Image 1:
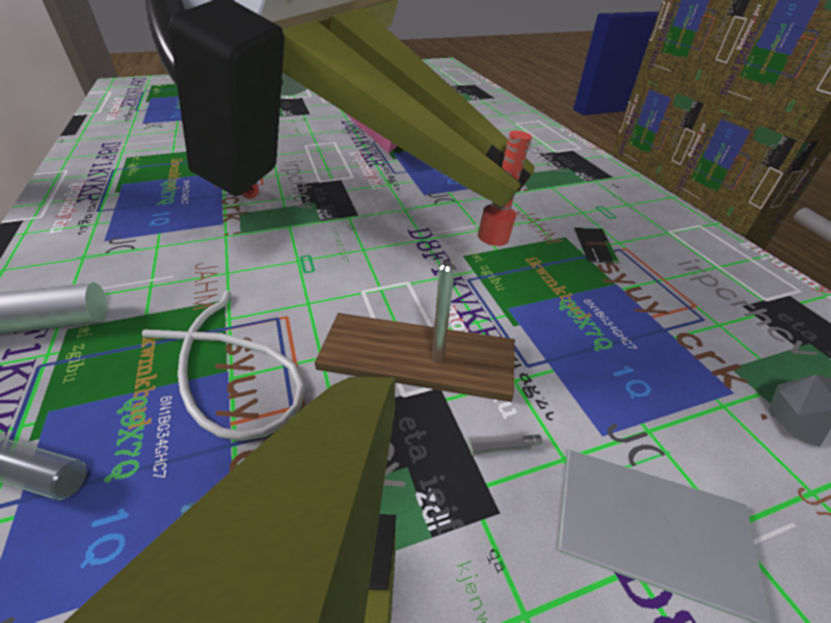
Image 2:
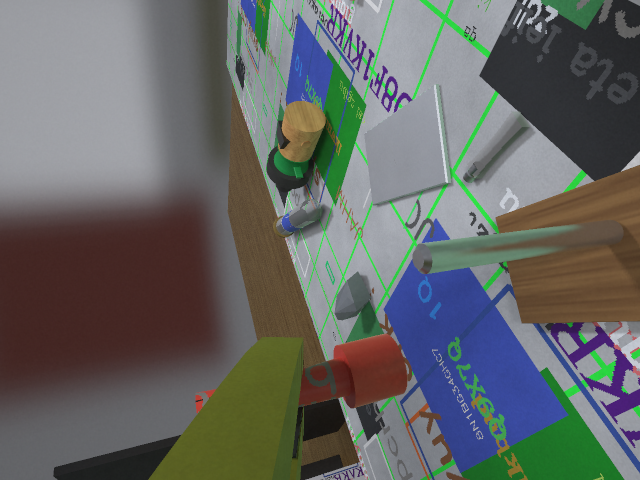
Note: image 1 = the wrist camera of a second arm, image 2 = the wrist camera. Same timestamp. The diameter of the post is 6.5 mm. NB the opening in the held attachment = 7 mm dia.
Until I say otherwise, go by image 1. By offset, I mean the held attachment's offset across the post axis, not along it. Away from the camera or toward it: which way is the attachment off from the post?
away

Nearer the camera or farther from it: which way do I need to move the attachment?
Nearer the camera.

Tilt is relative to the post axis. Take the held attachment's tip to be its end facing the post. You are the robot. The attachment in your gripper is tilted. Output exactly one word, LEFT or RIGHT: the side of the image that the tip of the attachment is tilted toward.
LEFT

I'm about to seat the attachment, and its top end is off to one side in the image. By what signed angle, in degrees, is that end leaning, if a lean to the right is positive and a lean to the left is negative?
4.8°

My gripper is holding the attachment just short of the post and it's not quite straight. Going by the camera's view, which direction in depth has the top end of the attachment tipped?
Away from the camera

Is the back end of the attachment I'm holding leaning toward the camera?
No.

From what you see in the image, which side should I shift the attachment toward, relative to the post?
The left

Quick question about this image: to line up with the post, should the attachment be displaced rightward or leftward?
It should be displaced leftward.
